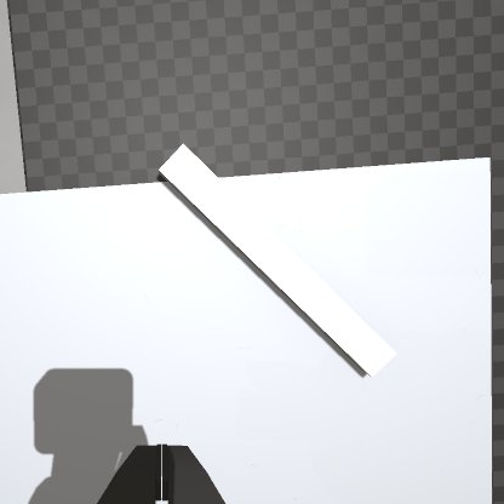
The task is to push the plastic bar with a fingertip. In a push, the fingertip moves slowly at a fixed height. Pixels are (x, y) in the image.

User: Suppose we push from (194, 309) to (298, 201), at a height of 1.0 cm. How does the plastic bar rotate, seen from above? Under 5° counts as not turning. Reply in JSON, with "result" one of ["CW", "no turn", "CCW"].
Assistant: {"result": "CW"}
